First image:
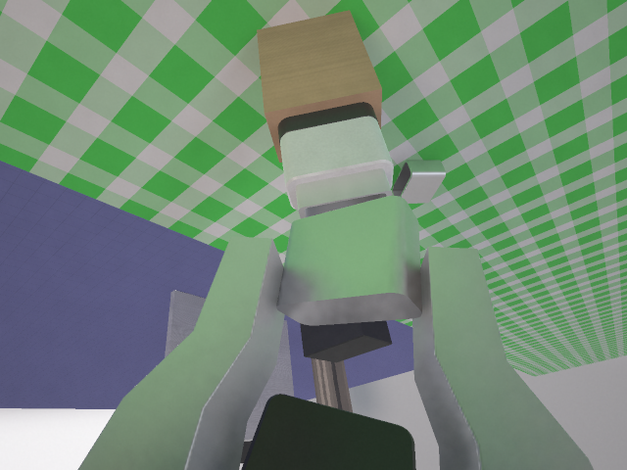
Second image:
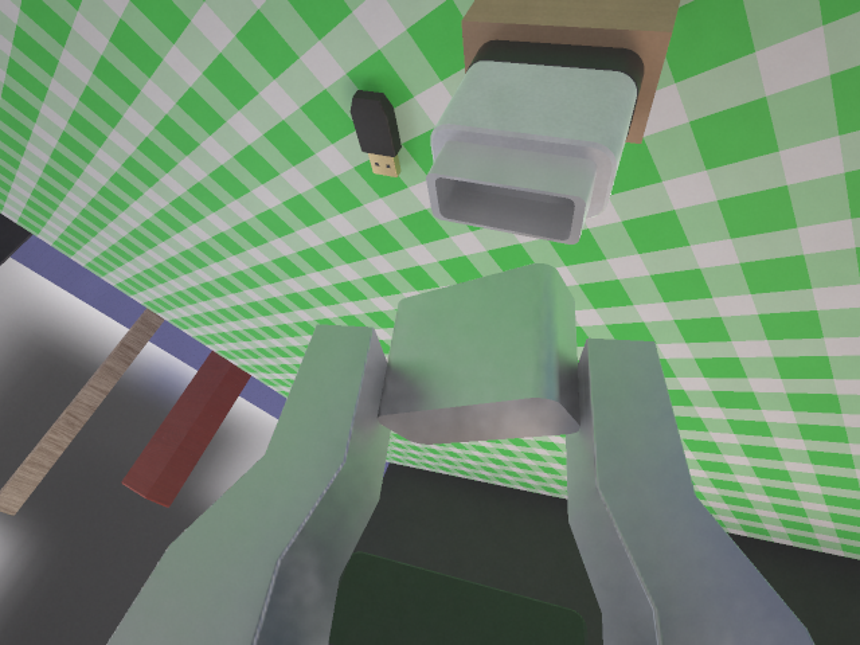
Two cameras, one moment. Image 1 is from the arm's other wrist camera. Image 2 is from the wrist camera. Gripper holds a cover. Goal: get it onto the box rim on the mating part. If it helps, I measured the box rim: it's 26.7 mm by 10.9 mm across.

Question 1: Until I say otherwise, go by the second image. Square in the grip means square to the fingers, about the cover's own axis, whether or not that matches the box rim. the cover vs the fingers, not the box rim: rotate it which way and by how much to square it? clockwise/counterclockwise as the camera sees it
clockwise, 26.2°
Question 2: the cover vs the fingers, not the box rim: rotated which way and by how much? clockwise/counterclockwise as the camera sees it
counterclockwise, 26.2°
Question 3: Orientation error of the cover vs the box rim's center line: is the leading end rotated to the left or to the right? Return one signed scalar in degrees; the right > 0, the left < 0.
-14.2
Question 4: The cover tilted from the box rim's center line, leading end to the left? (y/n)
Yes
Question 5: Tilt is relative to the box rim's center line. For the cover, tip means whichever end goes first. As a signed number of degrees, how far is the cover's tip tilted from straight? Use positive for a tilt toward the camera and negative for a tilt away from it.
-4.1°
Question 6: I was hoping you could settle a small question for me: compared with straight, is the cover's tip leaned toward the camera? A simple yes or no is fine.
No
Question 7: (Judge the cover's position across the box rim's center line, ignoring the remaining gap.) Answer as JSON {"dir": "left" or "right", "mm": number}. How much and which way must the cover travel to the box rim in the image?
{"dir": "left", "mm": 3}
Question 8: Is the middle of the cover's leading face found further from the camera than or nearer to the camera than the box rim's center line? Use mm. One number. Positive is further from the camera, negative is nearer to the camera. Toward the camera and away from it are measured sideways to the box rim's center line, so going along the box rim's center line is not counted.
10
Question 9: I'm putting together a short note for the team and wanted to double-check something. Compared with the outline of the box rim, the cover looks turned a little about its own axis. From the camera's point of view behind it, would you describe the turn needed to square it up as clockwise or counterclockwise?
Clockwise
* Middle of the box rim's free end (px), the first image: (345, 210)
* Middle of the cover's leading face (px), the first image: (352, 223)
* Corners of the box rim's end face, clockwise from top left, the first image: (297, 208), (392, 189), (390, 213), (303, 229)
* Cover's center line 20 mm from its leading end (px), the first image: (346, 301)
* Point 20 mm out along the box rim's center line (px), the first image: (360, 271)
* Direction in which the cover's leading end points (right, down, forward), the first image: [0.12, -0.85, 0.52]
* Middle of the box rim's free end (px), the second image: (501, 209)
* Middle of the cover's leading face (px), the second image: (482, 303)
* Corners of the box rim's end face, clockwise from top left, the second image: (424, 171), (587, 198), (578, 246), (433, 218)
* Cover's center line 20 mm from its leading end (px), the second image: (474, 410)
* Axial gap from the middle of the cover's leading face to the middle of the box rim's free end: 12 mm
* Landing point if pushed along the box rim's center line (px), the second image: (503, 251)
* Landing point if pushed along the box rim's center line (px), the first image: (343, 186)
